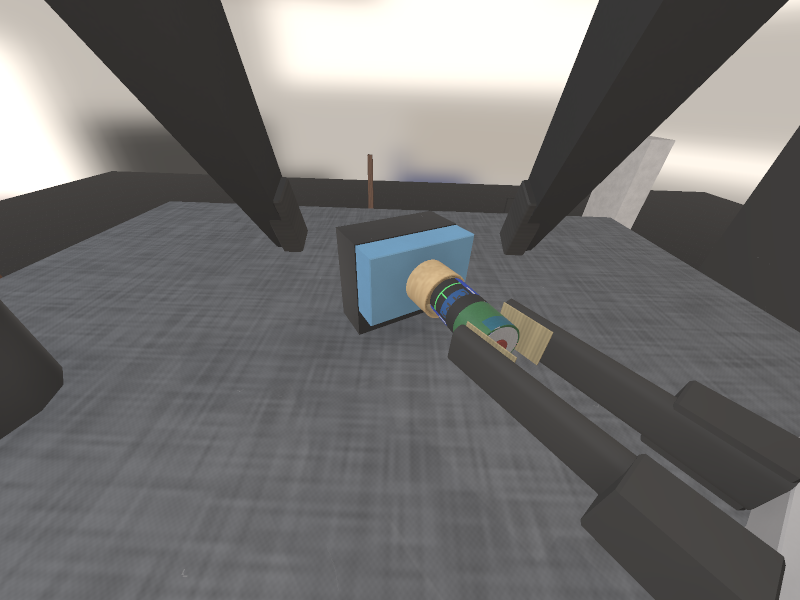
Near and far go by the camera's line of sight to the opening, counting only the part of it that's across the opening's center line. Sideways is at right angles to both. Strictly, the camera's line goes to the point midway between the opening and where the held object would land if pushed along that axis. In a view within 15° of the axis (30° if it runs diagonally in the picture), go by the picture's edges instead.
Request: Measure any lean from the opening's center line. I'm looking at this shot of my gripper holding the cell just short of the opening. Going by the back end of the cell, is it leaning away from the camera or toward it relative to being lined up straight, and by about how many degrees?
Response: Toward the camera, 8.3°
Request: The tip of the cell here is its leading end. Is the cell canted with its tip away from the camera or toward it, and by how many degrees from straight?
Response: Tip away from the camera, 8.3°
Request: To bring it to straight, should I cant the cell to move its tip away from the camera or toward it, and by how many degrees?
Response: Tip toward the camera, 8.3°
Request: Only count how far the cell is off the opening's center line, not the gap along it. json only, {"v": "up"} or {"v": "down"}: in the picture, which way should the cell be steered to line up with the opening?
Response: {"v": "down"}
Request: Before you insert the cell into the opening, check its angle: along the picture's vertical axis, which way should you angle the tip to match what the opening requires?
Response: Down
